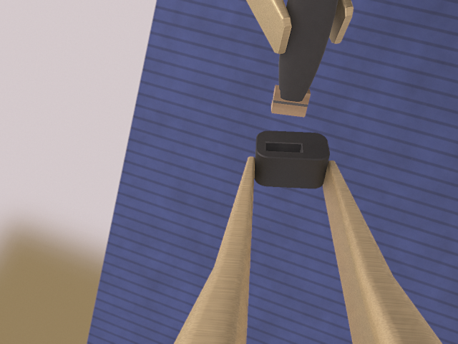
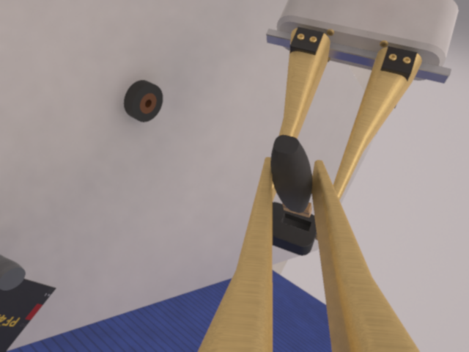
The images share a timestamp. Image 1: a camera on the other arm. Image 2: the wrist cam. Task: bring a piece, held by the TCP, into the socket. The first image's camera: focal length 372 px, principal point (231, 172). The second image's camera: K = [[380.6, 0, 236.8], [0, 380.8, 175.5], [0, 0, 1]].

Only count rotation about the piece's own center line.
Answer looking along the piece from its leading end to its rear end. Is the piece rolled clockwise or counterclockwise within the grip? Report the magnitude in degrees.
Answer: 17.6° counterclockwise
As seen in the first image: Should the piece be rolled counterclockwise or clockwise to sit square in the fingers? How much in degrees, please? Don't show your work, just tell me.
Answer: 17.6° counterclockwise
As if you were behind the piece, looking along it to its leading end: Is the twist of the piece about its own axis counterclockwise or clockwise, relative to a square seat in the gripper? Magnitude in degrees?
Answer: 17.6° clockwise
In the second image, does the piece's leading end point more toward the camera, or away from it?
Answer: Away
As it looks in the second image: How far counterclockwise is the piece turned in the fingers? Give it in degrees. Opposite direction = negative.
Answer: -17.6
